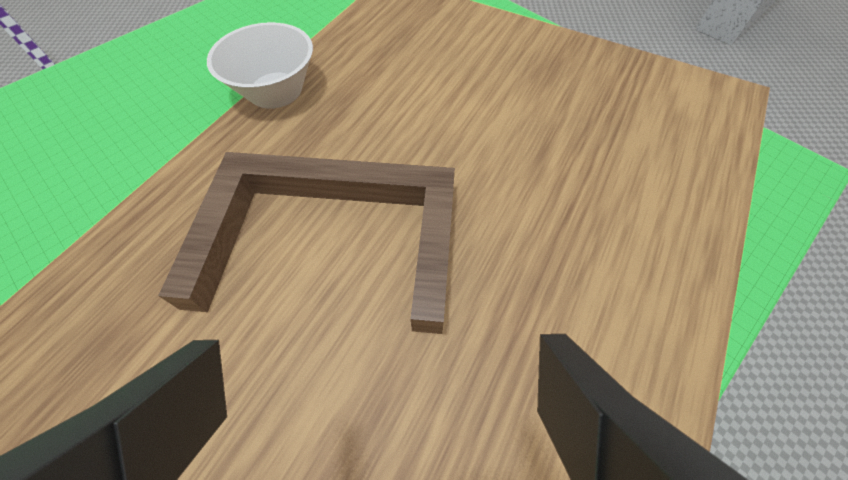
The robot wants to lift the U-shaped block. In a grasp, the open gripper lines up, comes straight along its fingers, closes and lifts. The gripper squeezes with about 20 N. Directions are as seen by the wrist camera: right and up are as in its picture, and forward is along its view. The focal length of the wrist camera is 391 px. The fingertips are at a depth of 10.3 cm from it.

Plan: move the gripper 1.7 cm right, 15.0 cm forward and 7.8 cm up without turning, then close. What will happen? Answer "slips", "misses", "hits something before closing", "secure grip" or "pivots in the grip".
misses

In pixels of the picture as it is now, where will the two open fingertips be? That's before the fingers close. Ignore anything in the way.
(368, 176) and (496, 174)

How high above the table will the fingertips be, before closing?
4.1 cm
